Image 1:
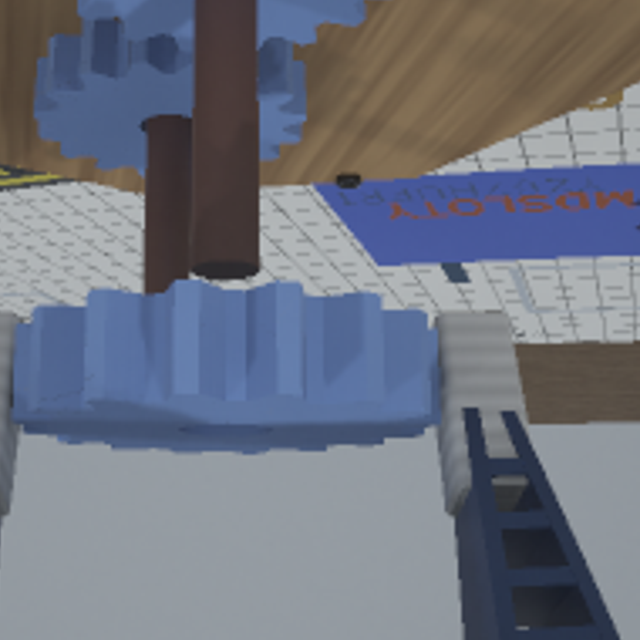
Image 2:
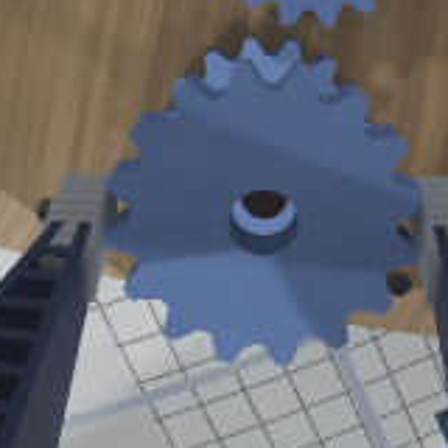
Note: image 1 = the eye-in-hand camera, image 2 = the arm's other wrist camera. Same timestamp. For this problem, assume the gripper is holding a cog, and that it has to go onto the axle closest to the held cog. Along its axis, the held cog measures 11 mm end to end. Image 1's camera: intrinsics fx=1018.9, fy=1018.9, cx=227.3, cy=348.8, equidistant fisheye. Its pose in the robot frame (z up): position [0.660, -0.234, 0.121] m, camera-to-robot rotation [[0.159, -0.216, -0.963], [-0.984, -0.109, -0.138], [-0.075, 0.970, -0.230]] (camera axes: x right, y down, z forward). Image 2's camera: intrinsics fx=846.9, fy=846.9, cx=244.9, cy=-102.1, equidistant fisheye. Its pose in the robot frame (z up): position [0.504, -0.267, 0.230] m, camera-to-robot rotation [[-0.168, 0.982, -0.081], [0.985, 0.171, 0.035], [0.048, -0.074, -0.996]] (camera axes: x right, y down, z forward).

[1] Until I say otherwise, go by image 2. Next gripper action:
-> It's lined up and straight, so push it straight on.
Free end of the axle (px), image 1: [225, 270]
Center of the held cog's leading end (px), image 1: [226, 337]
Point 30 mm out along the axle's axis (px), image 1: [225, 520]
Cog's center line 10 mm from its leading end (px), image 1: [226, 420]
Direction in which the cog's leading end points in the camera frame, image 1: [0.00, -0.98, 0.21]
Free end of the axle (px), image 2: [264, 196]
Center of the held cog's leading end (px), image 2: [263, 204]
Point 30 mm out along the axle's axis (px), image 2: [263, 250]
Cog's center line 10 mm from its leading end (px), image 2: [263, 221]
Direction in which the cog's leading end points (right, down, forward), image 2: [0.03, 0.09, 1.00]
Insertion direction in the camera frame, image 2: [0.03, 0.09, 1.00]
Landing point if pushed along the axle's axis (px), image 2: [264, 192]
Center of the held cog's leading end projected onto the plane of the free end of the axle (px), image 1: [226, 272]
